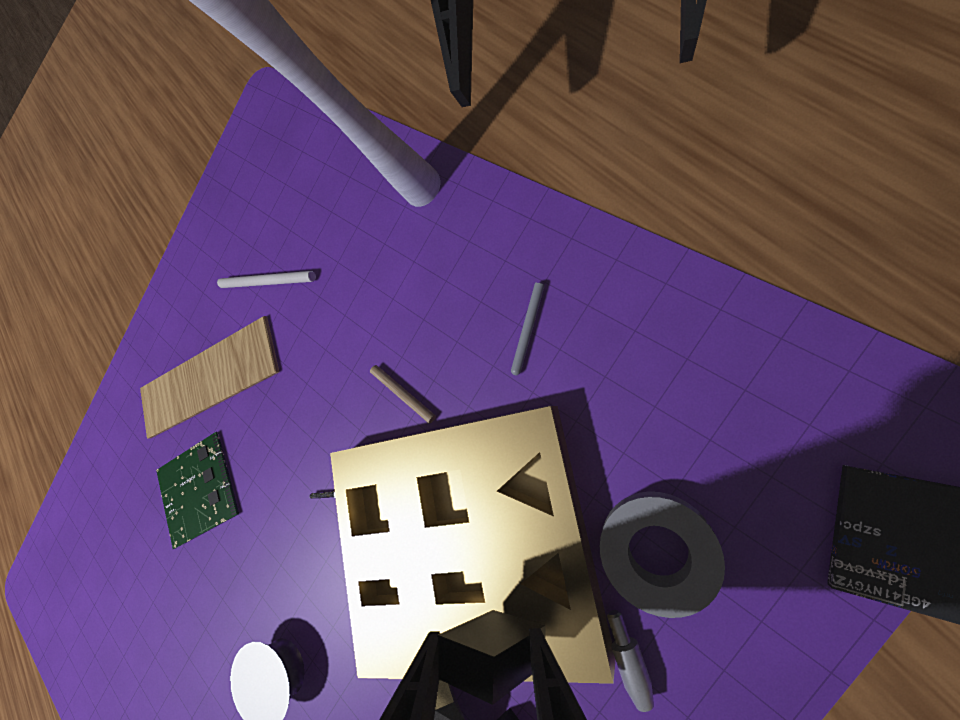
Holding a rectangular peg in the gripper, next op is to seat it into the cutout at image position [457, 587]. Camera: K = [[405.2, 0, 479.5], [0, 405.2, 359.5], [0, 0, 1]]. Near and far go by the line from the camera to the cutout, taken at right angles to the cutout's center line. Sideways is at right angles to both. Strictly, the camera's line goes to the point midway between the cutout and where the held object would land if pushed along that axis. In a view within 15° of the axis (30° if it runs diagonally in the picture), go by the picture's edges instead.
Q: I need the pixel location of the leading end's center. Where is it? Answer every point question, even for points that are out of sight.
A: [517, 635]
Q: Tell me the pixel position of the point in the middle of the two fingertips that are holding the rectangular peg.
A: [485, 646]
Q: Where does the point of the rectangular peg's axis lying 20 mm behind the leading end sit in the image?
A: [485, 654]
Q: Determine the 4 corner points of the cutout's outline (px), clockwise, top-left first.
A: [430, 573], [479, 569], [485, 602], [435, 605]
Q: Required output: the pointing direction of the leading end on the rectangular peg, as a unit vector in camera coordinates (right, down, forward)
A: [0.60, 0.22, 0.77]
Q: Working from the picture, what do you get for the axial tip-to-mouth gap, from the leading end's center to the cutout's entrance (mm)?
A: 7.3
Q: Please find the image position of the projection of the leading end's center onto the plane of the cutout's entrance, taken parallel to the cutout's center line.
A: [523, 625]
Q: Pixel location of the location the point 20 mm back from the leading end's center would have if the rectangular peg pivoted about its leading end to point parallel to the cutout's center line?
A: [500, 668]
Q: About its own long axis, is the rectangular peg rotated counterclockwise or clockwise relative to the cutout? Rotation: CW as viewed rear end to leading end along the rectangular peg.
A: Clockwise
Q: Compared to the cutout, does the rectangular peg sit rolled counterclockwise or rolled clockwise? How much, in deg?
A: 10° clockwise
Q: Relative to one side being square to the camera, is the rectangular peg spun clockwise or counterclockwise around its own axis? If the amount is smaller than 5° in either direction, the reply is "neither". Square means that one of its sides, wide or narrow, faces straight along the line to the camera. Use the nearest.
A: Clockwise
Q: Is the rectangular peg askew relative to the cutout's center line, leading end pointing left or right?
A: Right
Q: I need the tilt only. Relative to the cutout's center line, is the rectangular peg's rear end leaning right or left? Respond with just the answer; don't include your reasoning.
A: Left
